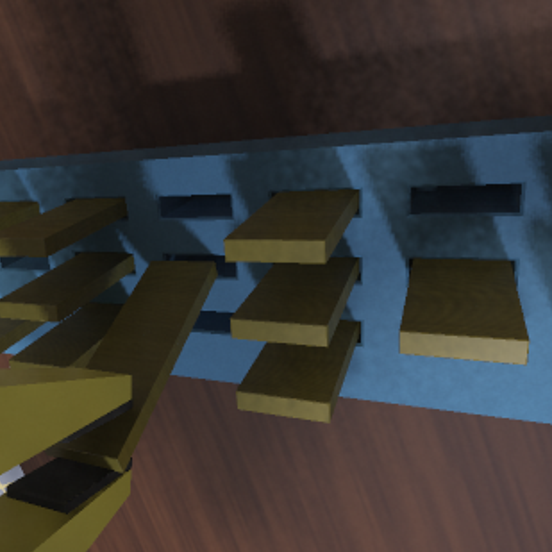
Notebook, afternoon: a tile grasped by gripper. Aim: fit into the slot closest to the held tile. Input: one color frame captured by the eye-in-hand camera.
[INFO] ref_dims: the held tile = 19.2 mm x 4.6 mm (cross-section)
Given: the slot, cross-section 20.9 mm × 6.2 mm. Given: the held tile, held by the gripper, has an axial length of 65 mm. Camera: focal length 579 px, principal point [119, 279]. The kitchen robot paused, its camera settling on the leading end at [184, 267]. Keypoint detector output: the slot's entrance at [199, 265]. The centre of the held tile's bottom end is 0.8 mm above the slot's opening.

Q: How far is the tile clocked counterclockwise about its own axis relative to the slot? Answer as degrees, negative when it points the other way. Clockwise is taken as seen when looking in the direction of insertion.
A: 0

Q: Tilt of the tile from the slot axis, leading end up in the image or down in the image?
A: up

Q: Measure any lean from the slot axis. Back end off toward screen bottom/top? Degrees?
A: Toward screen bottom, 19°

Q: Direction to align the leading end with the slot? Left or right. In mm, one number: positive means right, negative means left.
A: 4.3

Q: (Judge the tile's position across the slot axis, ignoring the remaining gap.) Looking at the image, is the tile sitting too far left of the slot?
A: Yes

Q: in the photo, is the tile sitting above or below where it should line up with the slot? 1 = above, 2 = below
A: 2

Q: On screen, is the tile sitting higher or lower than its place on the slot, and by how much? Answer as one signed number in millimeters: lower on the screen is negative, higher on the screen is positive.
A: -0.9 mm

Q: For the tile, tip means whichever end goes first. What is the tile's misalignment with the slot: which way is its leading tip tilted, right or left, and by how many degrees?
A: Left, 3 degrees

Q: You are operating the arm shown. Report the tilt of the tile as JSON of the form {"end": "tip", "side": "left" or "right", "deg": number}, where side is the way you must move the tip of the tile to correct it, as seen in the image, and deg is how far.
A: {"end": "tip", "side": "right", "deg": 3}
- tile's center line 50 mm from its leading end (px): [110, 401]
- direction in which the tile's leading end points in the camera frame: [0.41, -0.62, 0.67]
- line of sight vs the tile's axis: 44°
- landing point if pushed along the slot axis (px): [185, 266]
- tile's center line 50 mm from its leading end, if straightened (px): [94, 341]
